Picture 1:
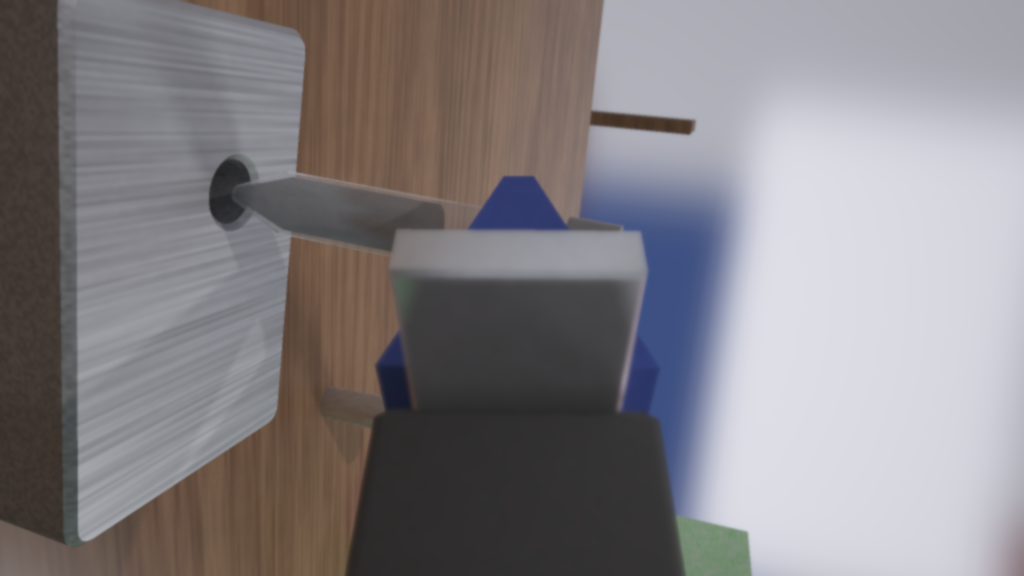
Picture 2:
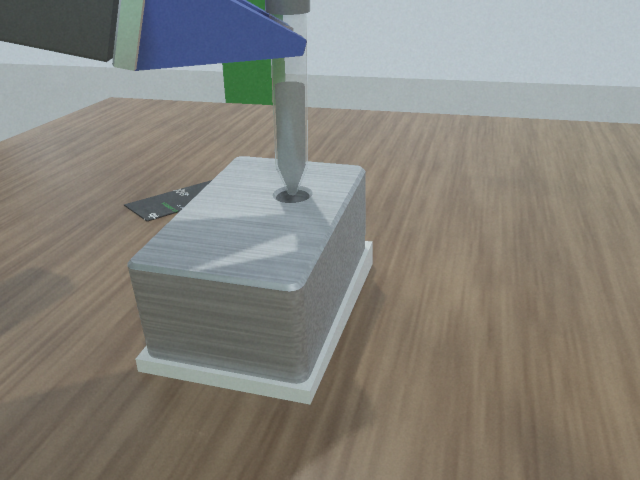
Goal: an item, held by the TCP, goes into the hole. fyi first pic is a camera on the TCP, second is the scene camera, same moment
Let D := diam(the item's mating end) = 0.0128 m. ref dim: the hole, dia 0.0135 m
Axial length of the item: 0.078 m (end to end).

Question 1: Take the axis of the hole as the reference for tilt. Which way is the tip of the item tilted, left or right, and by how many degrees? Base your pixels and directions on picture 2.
Left, 2 degrees

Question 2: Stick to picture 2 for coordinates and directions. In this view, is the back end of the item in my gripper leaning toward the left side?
No

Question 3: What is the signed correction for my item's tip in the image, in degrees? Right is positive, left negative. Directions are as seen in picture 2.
2°
